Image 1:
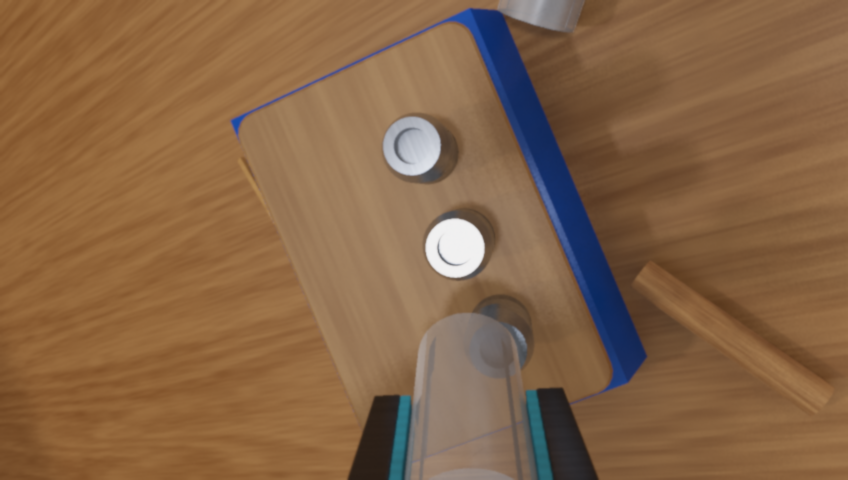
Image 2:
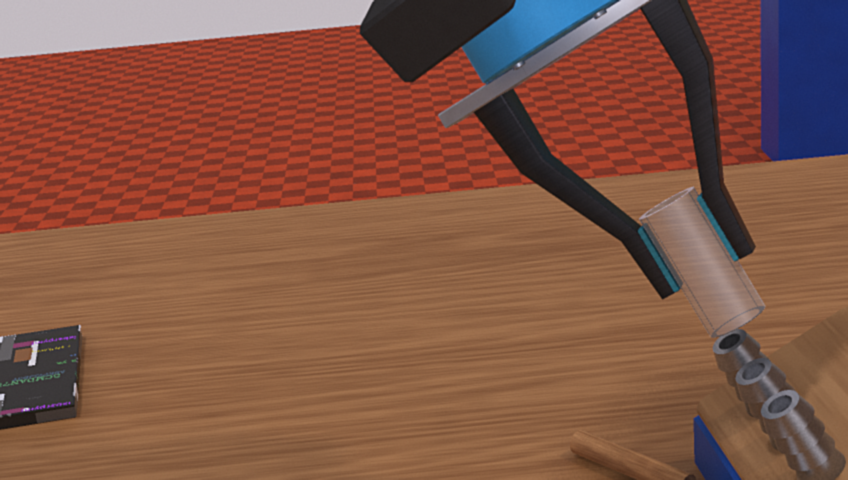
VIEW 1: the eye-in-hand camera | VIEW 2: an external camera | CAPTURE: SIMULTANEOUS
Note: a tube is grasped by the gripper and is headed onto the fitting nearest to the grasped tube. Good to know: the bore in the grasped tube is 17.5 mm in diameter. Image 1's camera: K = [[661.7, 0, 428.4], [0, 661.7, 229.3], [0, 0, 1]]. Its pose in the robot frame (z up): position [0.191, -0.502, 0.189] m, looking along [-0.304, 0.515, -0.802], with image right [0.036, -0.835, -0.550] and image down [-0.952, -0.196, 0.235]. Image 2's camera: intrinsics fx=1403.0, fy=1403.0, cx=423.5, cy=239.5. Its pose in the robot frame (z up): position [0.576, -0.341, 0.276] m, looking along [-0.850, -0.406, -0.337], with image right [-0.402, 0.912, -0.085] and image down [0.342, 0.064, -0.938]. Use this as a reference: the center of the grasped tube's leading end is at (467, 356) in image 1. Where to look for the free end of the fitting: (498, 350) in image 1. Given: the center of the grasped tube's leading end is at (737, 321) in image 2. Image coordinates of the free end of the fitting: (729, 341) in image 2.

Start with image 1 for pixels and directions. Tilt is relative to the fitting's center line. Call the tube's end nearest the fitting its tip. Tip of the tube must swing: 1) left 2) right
2

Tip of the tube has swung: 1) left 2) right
1

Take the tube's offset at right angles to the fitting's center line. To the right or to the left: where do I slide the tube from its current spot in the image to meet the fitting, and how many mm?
To the right, 7 mm

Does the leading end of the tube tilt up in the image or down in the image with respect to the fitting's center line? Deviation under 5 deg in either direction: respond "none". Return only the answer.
up
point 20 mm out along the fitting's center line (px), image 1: (495, 373)
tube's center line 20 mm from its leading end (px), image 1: (469, 410)
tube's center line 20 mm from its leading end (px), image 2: (708, 273)
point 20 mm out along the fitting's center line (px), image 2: (702, 299)
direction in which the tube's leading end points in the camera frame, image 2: [0.52, 0.85, 0.03]
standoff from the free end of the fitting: 6 mm
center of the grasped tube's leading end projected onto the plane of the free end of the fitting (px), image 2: (746, 334)
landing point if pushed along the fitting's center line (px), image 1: (469, 349)

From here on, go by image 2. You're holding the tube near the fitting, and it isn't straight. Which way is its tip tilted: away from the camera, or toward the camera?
toward

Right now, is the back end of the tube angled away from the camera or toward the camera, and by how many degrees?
Away from the camera, 18 degrees
